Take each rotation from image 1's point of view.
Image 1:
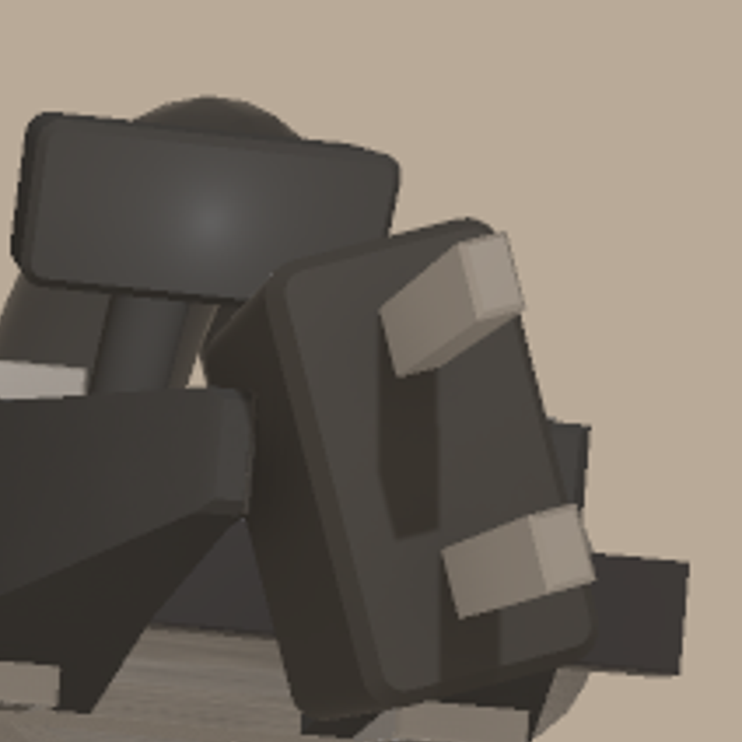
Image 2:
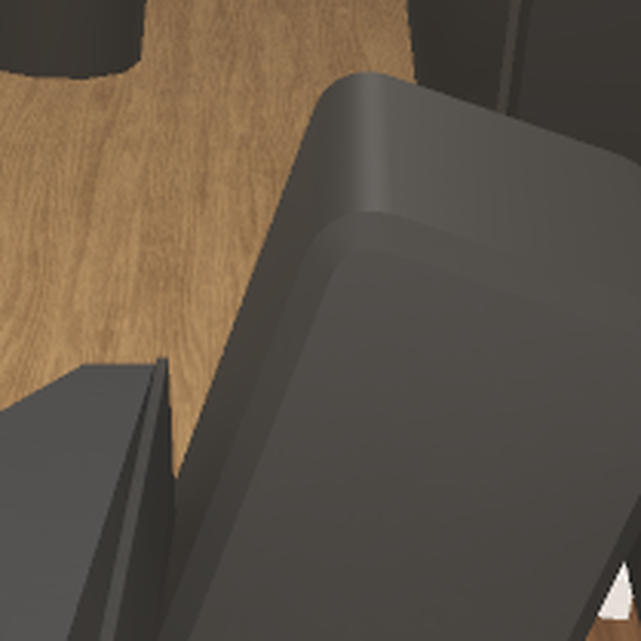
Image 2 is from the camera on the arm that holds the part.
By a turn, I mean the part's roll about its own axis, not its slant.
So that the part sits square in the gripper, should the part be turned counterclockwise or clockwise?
clockwise
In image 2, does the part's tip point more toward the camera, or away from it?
away
